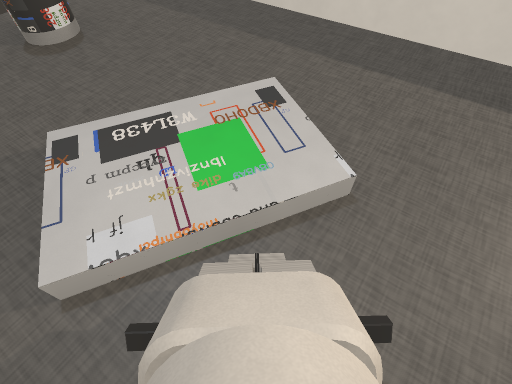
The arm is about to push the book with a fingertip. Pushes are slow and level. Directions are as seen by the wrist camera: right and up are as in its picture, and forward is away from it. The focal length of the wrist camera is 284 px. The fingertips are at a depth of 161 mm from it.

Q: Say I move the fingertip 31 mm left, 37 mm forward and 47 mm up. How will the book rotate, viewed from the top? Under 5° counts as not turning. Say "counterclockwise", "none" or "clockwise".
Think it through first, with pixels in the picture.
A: The push goes from (257, 272) to (211, 189).
In the picture, it goes mostly up.
The center of mass is at (192, 162). Projected to the push's height, it's at (191, 158).
The push's line passes through the center of mass.
Pushing up, through the center of mass, slides it with almost no turn.
Answer: none

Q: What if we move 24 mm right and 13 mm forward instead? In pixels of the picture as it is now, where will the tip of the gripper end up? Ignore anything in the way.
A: (296, 266)

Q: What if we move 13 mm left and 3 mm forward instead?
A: (234, 270)

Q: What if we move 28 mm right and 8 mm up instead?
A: (306, 258)

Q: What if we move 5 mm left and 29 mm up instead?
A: (248, 221)

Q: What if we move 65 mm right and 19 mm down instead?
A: (371, 306)
